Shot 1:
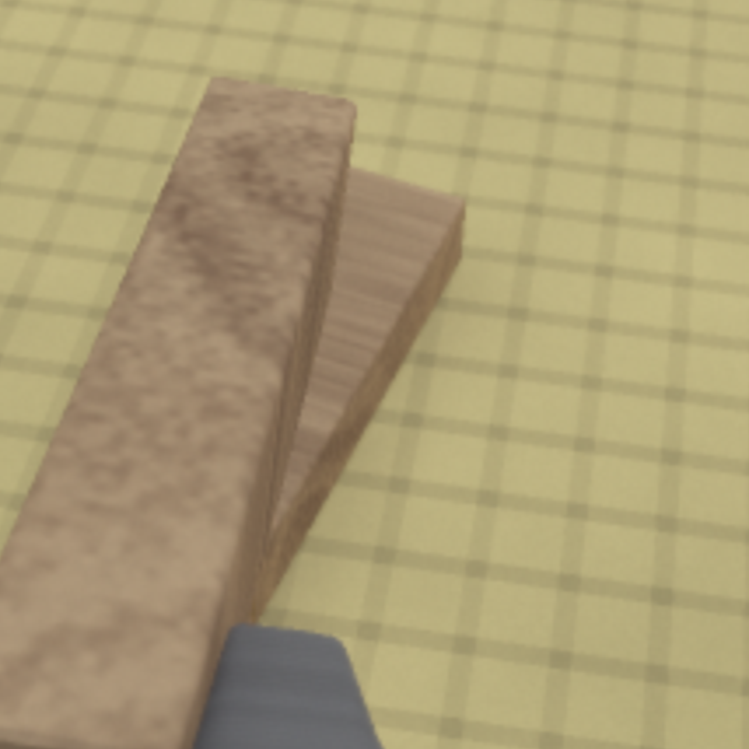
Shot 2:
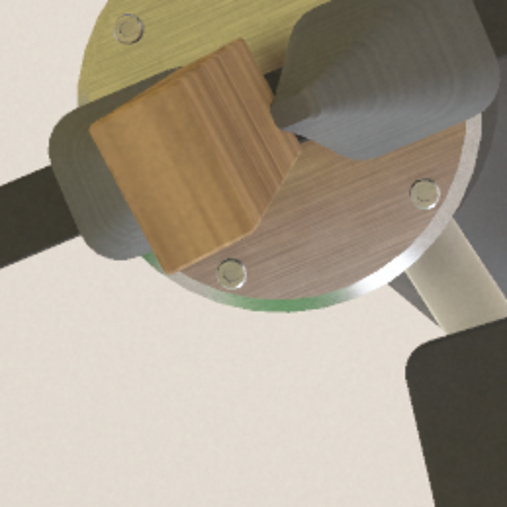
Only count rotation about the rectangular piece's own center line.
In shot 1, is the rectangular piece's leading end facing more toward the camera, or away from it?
Away
